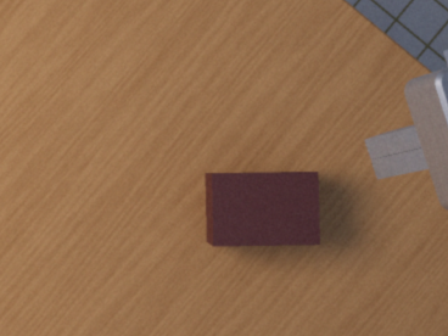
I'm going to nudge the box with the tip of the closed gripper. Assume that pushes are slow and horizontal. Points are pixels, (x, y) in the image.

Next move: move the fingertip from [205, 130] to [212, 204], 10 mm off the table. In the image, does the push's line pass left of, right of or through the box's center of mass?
Left of it

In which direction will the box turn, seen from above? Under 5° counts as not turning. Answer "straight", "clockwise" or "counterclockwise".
counterclockwise
